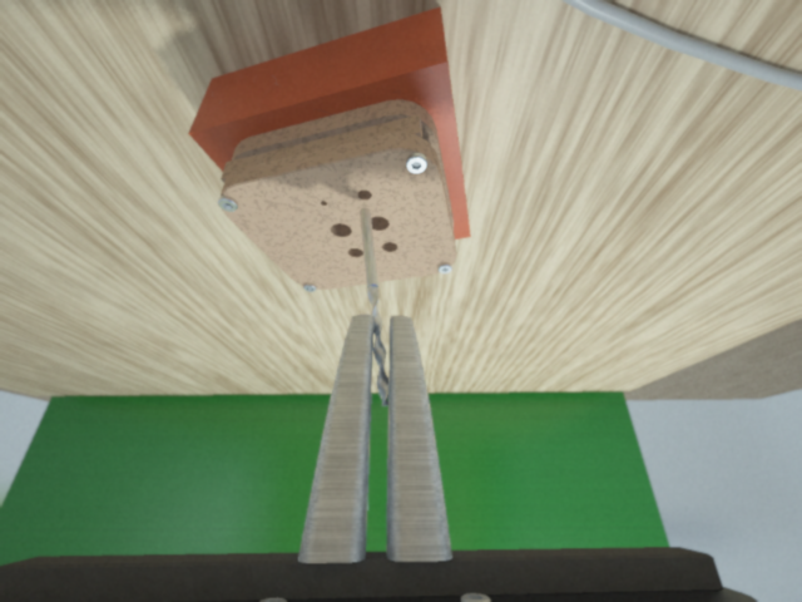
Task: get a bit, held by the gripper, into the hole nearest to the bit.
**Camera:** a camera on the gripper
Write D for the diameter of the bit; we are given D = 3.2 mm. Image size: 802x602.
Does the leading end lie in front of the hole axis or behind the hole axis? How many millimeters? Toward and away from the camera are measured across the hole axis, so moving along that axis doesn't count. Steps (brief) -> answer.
Leading end at [364, 210], hole at [364, 195]
Gap along the axis ≈ 4.3 mm
Pushed straight in, it lands at [365, 199]
Its miss has a component of 4.2 px away from the viewer
Scale that way ≈ 2.39 px/mm
Offset = 4.2 / 2.39 = 1.8 mm
Answer: Behind, 1.8 mm
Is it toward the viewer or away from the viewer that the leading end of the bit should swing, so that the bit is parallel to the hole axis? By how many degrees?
Away, 5 deg
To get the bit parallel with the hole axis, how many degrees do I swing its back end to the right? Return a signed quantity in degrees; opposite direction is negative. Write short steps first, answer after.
Leading end at [364, 210]
50 mm back along its center line: [382, 376]
If it were straight, that would be at [355, 373]
The difference has a component of 28.1 px to the right
At about 4.15 px/mm, that's 28.1 / 4.15 = 6.8 mm
Its back end leans asin(6.8 / 50) = 8° that way, so its leading end points to the left
Answer: -8
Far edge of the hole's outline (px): [364, 200]
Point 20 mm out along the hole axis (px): [361, 248]
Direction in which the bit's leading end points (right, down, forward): [-0.13, -0.92, 0.37]
